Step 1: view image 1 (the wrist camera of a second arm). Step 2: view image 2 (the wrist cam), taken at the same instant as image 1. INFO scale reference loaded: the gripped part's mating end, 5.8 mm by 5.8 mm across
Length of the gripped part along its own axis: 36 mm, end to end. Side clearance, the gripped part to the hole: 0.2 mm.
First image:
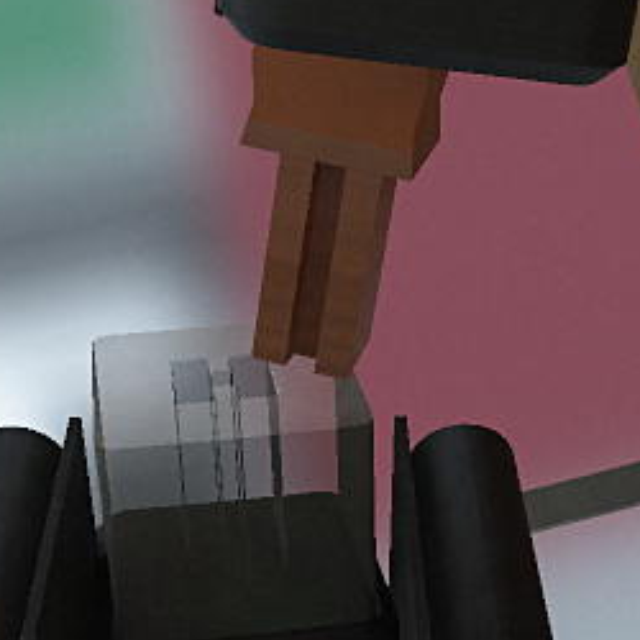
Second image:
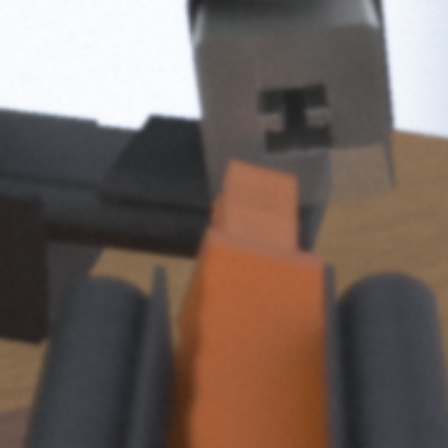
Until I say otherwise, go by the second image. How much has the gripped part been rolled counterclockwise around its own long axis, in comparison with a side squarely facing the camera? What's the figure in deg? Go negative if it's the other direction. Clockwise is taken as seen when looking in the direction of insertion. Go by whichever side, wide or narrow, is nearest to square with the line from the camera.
-15
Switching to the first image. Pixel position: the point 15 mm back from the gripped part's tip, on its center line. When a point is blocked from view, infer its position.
(348, 113)
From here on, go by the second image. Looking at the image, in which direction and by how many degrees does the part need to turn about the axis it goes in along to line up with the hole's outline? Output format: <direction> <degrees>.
counterclockwise 24
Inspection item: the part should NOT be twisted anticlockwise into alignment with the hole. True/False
False
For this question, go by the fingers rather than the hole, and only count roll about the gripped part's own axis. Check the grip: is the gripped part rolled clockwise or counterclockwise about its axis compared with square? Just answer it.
Clockwise
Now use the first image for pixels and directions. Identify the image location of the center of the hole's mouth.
(222, 377)
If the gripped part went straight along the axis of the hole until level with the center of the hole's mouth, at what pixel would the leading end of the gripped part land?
(313, 399)
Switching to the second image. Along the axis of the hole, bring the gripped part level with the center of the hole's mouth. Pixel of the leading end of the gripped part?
(254, 178)
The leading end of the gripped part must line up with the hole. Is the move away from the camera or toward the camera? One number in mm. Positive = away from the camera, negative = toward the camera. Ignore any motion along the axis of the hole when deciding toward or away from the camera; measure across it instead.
-5.5
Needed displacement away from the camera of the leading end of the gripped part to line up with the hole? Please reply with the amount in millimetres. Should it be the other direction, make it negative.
-5.5
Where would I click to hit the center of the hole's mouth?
(294, 120)
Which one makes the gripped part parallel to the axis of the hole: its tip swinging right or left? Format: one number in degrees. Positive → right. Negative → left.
-1
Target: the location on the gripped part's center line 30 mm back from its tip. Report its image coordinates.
(243, 440)
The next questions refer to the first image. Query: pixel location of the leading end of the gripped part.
(311, 351)
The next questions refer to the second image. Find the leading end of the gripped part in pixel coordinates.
(253, 193)
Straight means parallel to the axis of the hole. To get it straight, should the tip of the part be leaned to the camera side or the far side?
Lean it 10° to the far side.
